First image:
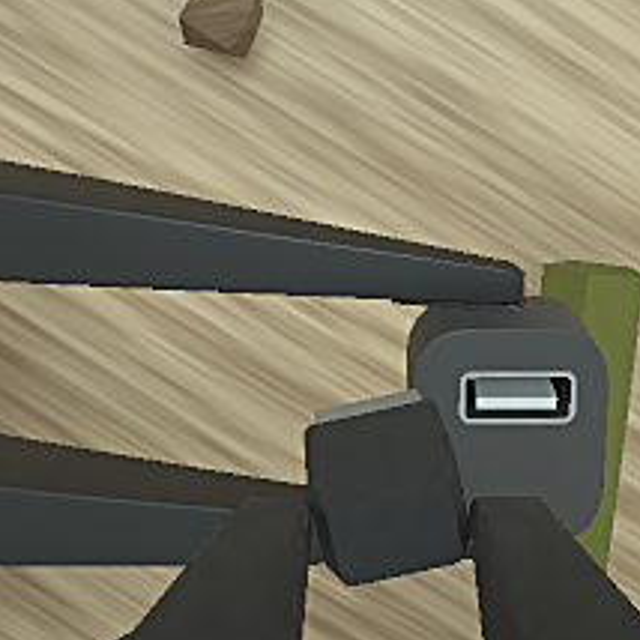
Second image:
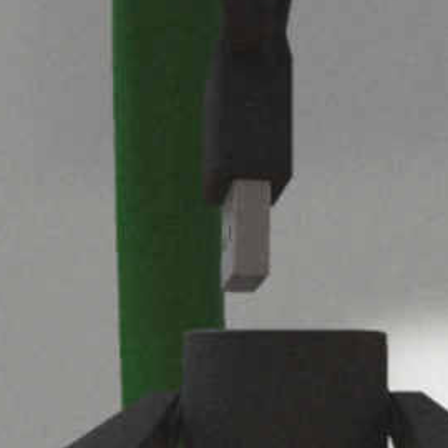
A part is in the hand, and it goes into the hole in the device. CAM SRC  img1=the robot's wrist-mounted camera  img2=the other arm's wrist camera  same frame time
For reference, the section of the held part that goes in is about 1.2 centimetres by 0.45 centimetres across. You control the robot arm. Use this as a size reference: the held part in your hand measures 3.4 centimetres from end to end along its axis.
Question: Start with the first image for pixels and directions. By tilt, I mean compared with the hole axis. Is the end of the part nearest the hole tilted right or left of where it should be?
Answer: left
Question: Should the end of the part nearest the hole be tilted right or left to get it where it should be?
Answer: right
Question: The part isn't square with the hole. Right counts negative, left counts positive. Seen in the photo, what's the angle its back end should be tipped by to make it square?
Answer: 4°
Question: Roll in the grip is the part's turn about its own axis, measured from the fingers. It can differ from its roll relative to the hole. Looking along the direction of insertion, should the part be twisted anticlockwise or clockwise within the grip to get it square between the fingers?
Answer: clockwise
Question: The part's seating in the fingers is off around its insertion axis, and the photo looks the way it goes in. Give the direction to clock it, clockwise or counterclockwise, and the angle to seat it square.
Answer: clockwise, 12°
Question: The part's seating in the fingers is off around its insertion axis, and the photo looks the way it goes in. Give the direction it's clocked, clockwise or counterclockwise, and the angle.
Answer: counterclockwise, 12°
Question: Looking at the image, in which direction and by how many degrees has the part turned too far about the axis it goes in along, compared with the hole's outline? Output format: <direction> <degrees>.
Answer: counterclockwise 12
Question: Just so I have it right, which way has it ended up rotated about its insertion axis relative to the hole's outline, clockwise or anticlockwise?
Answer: Anticlockwise
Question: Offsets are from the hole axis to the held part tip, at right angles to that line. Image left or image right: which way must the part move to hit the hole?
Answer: Image right
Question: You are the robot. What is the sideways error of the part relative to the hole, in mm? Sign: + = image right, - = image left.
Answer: -17.4 mm
